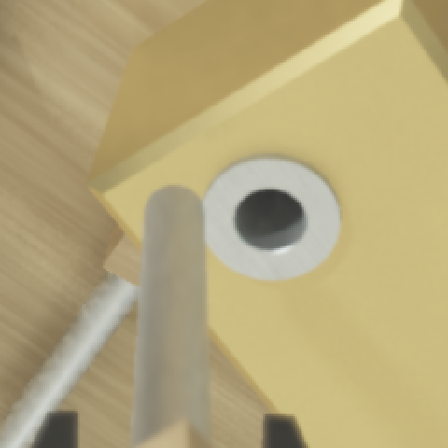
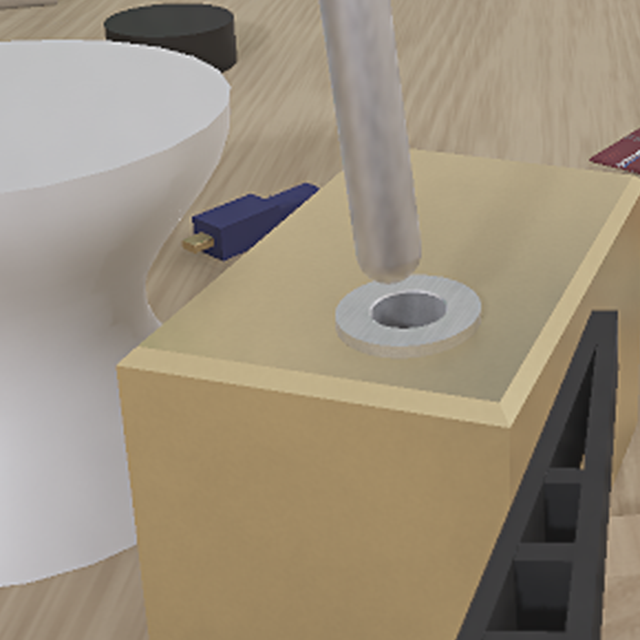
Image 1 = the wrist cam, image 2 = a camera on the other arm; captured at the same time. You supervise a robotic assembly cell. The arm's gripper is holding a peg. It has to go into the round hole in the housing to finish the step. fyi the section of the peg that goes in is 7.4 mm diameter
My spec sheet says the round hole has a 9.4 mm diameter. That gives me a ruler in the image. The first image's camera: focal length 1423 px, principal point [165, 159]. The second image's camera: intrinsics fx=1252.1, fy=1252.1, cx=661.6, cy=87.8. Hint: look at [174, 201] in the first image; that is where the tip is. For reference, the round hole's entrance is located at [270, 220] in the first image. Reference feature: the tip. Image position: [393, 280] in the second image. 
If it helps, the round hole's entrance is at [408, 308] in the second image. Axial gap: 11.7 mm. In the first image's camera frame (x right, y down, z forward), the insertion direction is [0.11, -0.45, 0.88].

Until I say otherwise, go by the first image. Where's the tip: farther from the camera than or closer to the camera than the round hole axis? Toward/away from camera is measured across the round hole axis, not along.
closer

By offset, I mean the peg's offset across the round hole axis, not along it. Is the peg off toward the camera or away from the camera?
toward the camera

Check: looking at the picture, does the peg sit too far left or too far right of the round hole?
Too far left

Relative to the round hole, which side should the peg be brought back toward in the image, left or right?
Right

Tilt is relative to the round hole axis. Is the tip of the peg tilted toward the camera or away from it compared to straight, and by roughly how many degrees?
Away from the camera, 3°

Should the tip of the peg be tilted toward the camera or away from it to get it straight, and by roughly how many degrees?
Toward the camera, 3°

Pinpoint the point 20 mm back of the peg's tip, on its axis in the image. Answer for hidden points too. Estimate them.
[173, 282]

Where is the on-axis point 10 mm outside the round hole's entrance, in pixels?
[266, 260]

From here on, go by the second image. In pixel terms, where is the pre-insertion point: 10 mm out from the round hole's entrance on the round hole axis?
[406, 238]

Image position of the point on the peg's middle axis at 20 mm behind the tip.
[370, 114]

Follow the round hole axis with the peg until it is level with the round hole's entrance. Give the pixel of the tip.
[396, 369]

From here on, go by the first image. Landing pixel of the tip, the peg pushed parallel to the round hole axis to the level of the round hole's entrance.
[184, 158]
